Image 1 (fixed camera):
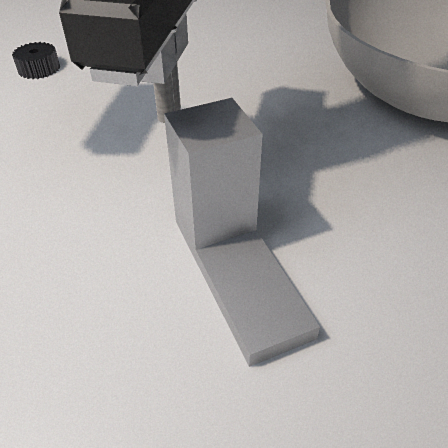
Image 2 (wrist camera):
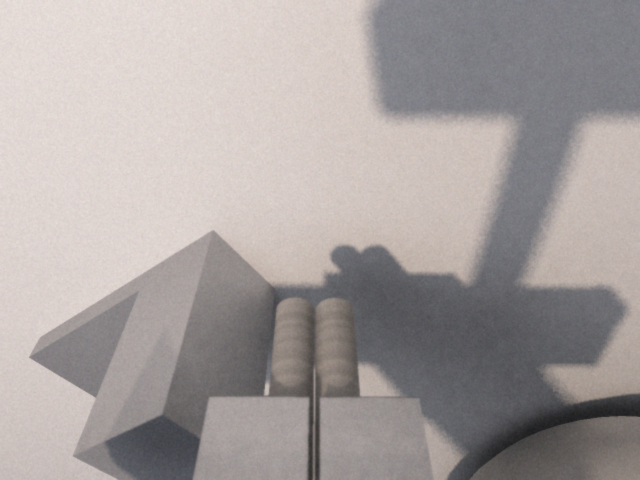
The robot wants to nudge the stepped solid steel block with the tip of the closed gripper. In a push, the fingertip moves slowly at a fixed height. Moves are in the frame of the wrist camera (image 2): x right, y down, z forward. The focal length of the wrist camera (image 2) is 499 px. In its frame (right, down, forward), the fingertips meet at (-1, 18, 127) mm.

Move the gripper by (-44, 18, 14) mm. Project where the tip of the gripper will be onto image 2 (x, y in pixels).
(157, 366)

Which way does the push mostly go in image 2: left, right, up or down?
left

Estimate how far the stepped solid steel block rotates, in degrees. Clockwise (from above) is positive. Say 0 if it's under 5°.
-22
